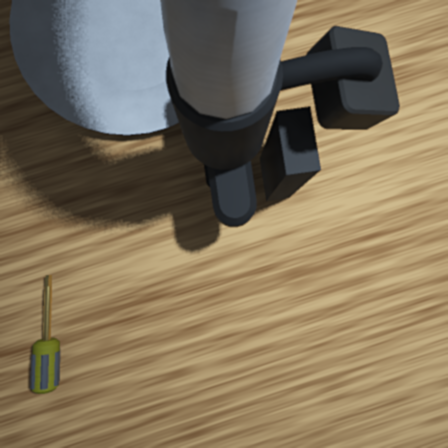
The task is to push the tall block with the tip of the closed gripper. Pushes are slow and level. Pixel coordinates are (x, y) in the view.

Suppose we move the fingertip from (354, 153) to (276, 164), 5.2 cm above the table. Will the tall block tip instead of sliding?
Yes
